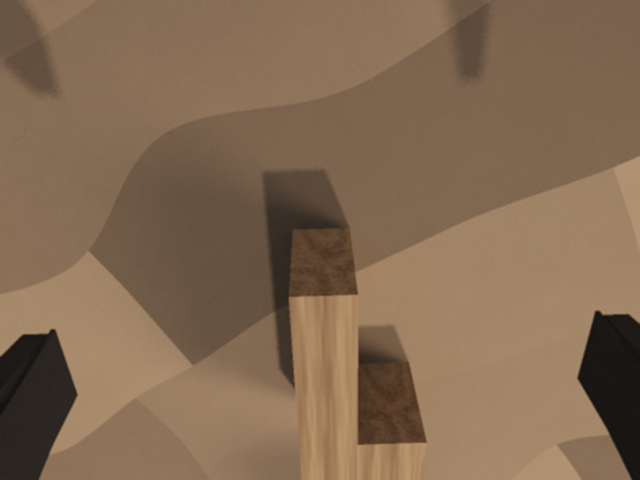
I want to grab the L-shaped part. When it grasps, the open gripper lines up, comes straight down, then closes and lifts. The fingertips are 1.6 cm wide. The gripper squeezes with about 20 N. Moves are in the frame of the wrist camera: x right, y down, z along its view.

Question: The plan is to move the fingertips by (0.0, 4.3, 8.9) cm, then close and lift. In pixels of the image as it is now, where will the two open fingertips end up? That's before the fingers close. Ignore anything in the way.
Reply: (183, 428) and (462, 419)

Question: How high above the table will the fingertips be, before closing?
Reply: 1.3 cm

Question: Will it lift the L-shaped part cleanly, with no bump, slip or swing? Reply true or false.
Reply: true

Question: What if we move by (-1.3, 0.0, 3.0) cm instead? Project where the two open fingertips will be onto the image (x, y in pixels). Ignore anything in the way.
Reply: (68, 335) and (470, 321)
